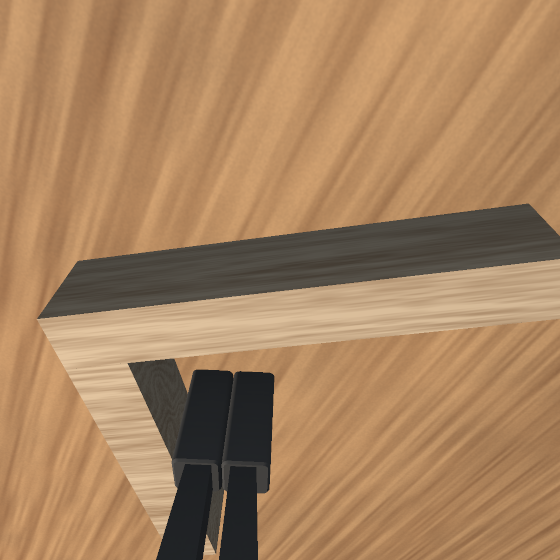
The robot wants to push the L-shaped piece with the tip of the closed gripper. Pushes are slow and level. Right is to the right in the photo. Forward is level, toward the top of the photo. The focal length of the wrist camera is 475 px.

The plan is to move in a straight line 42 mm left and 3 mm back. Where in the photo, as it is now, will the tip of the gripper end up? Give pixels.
(75, 389)

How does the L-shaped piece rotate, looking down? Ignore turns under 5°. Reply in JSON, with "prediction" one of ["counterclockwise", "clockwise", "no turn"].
{"prediction": "no turn"}

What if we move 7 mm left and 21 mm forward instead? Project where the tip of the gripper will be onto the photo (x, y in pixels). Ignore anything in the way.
(201, 323)

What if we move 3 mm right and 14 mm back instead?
(247, 420)

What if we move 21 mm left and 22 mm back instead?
(166, 438)

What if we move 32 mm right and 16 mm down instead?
(351, 346)

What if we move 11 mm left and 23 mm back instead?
(199, 440)
